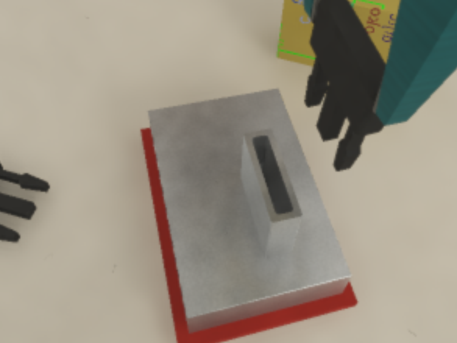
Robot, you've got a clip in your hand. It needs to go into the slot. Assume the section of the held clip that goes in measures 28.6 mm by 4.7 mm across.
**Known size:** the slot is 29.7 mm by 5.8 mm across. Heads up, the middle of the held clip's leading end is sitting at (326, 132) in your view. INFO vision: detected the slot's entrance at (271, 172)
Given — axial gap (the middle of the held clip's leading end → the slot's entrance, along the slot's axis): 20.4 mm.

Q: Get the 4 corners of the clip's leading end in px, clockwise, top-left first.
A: (303, 100), (317, 97), (351, 168), (336, 172)
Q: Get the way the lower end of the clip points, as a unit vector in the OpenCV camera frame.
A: [-0.07, 0.56, 0.82]
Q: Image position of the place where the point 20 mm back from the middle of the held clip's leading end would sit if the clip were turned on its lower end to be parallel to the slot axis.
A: (339, 88)
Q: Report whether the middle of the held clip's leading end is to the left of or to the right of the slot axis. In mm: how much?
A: Right, 13.8 mm
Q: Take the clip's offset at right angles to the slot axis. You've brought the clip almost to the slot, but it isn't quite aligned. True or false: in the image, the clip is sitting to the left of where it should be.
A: False
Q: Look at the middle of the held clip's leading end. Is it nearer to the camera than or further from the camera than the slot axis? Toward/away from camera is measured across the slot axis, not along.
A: Further
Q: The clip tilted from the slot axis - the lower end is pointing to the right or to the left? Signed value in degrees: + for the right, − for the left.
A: -2
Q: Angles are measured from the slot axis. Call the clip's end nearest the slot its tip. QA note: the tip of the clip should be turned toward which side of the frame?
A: Right
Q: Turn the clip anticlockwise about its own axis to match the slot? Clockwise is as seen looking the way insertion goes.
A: No
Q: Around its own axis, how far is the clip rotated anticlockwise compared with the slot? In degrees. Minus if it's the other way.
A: 3
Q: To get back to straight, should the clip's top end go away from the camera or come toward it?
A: Away
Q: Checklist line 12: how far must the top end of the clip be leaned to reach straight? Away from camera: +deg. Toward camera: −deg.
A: 3°
